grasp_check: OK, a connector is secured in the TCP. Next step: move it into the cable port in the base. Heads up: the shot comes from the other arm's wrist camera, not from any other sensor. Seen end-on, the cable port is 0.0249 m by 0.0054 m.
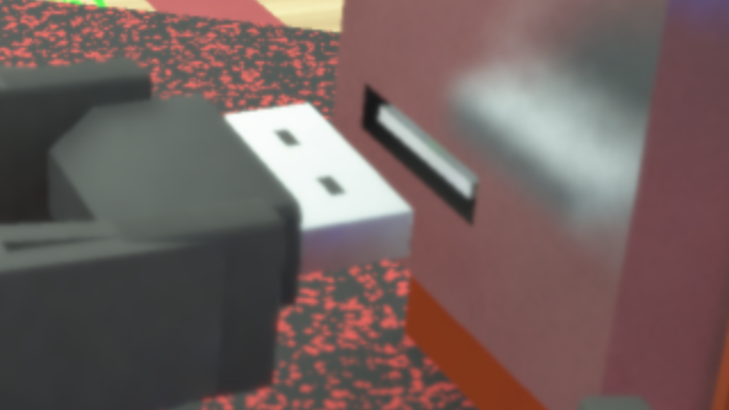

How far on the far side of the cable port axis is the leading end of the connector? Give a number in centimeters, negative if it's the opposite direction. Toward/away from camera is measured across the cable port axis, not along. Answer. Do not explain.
-0.36
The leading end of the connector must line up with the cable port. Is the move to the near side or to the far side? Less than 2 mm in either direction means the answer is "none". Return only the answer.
far side
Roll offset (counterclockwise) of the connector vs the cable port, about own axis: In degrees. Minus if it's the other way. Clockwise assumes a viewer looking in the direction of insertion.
-1
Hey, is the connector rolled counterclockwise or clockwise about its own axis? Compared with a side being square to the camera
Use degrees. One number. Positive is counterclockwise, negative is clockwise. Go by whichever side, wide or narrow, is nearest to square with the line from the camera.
-30
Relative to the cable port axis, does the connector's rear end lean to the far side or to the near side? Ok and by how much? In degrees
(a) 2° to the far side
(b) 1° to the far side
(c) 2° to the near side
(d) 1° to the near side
a
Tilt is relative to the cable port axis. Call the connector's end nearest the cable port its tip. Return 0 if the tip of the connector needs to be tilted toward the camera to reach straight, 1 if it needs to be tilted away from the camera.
1
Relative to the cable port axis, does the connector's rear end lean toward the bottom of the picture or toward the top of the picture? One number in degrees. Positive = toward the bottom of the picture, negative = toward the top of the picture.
1
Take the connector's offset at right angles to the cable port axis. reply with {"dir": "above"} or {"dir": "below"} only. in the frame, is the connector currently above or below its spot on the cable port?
{"dir": "below"}
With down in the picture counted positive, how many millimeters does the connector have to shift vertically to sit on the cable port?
-1.7 mm
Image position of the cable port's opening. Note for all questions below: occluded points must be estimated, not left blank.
[416, 151]
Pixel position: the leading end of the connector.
[357, 176]
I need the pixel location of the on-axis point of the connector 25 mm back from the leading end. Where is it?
[118, 214]
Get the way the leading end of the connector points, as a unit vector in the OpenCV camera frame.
[0.92, -0.17, 0.35]
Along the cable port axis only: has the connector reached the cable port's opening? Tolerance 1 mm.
no
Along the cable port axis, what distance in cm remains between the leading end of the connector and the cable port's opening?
0.88 cm
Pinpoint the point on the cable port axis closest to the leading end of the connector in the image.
[340, 162]
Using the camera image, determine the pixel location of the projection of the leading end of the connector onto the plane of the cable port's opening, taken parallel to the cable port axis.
[434, 165]
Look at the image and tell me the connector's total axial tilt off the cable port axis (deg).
2°
